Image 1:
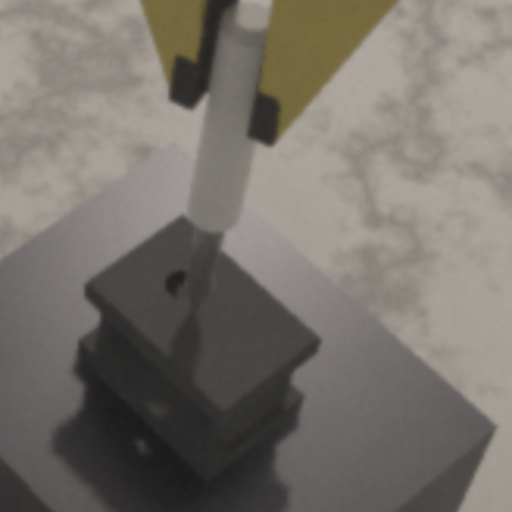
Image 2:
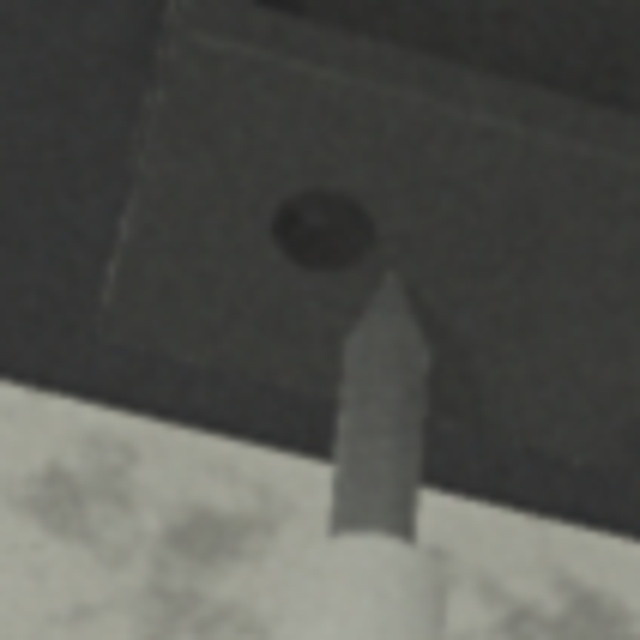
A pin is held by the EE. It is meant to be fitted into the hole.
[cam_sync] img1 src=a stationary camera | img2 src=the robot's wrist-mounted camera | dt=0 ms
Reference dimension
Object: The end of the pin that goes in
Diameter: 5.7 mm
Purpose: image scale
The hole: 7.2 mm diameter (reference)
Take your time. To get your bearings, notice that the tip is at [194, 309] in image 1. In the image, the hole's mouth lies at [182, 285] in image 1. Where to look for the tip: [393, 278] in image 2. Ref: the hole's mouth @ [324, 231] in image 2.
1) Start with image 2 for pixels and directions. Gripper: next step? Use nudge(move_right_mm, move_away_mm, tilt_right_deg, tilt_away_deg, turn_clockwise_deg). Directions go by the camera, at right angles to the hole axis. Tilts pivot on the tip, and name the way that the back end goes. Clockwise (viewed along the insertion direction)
nudge(-5.1, -3.3, 0, 0, 0)
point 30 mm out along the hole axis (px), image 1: [199, 196]
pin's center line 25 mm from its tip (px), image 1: [208, 236]
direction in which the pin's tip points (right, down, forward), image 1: [0.00, 0.59, 0.80]
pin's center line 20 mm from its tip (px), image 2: [378, 458]
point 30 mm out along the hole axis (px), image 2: [293, 509]
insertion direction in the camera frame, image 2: [-0.03, -0.71, 0.70]
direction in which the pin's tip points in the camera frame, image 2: [-0.03, -0.71, 0.70]
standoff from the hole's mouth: 0.1 mm
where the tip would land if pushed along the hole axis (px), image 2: [393, 277]
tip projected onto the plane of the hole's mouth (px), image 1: [194, 309]
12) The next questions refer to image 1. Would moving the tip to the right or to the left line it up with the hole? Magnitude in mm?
3.1 mm left
